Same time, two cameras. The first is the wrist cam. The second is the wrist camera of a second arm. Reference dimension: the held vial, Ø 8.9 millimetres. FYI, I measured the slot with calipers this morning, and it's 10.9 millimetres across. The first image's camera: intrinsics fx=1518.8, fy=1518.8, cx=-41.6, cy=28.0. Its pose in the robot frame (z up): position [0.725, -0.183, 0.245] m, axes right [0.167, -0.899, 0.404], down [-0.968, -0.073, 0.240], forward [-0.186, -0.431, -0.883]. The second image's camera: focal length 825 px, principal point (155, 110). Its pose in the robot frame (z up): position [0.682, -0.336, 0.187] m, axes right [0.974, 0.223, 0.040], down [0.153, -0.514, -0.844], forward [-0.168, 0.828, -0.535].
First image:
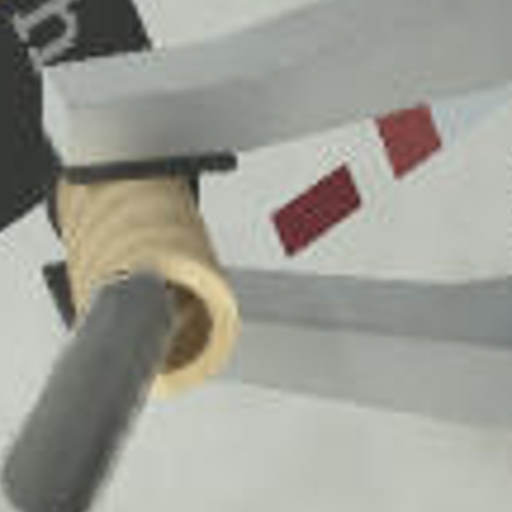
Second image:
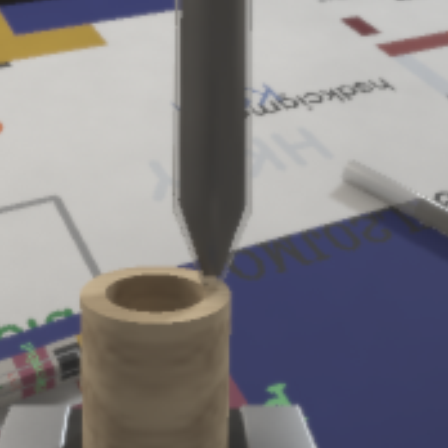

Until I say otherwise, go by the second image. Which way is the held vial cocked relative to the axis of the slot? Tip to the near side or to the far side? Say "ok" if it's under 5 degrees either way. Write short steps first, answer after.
If it were straight, the held vial would be seen about 69° from end-on
It's seen about 89° from end-on
Its tail end leans 89 - 69 = 20° to the far side, so its tip points to the near side
=> near side
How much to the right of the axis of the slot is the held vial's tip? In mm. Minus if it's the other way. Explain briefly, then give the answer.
Tip at (211, 284), slot at (155, 292)
Gap along the axis ≈ 0.5 mm
Pushed straight in, it lands at (211, 288)
Its miss has a component of 56.3 px right
Scale that way ≈ 9.16 px/mm
Offset = 56.3 / 9.16 = 6.1 mm
=> +6.1
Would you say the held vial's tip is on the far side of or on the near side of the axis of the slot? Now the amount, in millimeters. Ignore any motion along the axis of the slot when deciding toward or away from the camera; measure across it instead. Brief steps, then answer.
The second image: tip at (211, 284), slot at (155, 292)
The first image: tip at (152, 276), slot at (159, 327)
Let g be the gap along the axis, d the offset away from the second image's camera, and s the offset to the right in the second image
s ≈ 6.1 mm
In the second image it looks 0.9 mm out along the axis: 0.93 g + 0.37 d - 0.01 s = 0.9
In the first image it looks 0.7 mm across the axis (right is positive): -0.96 d + 0.29 s = 0.7
Solving: g = 0.6 mm, d = 1.1 mm
=> 1.1 mm to the far side
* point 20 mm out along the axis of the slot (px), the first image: (191, 438)
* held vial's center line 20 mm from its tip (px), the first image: (103, 372)
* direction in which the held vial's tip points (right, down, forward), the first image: [0.33, -0.28, 0.90]
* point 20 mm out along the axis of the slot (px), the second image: (155, 110)
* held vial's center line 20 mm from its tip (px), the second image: (212, 105)
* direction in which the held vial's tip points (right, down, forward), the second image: [-0.02, 0.98, -0.19]
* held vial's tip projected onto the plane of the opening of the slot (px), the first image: (151, 274)
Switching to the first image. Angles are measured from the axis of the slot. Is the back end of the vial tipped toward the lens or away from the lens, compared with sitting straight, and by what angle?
Toward the lens, 7°
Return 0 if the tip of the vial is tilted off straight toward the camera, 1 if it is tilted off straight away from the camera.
1
